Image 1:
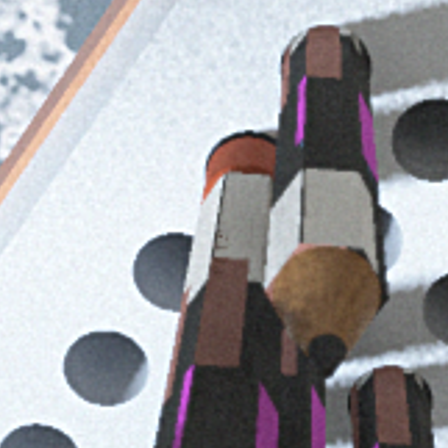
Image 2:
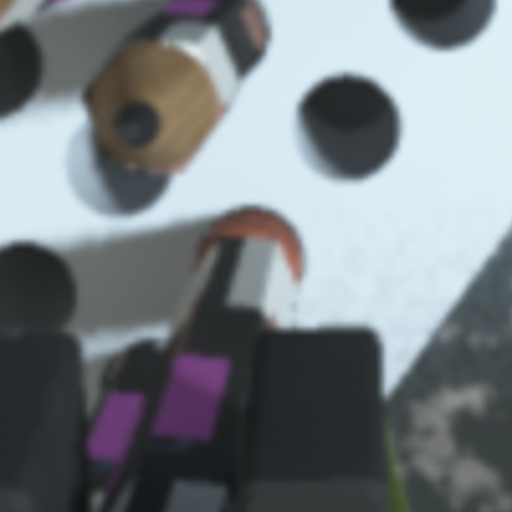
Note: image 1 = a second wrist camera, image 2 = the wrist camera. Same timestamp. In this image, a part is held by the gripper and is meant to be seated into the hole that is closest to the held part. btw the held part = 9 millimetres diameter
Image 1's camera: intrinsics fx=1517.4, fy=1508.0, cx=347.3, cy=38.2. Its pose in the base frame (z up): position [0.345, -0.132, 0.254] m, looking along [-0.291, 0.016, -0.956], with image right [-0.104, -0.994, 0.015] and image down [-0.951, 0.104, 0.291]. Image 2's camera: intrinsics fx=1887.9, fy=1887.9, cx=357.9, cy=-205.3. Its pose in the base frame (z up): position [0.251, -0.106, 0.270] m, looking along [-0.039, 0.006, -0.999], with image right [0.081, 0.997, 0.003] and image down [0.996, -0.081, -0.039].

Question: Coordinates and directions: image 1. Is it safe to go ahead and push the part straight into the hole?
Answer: Yes. It's lined up and straight, so guide it straight in.
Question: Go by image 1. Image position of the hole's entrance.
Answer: x=249, y=172
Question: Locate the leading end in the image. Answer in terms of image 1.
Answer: x=249, y=173
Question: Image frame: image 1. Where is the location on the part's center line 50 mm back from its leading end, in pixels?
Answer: x=218, y=420
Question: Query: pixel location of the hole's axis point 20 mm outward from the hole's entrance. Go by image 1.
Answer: x=239, y=251
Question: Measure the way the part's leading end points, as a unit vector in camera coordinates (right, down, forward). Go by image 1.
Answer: [-0.02, -0.29, 0.96]
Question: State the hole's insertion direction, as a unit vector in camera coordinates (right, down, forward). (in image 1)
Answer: [-0.02, -0.29, 0.96]
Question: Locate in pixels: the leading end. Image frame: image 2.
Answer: x=251, y=260
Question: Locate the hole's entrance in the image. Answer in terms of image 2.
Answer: x=250, y=260
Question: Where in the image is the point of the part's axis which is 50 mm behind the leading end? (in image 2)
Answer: x=206, y=428
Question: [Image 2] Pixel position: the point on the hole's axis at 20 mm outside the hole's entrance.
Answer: x=236, y=313
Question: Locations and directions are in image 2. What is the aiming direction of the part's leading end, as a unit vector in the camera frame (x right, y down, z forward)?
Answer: [0.00, 0.04, 1.00]
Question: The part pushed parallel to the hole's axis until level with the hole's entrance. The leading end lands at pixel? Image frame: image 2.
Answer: x=251, y=259
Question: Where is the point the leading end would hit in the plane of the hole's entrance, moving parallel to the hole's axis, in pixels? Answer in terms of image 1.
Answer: x=249, y=172
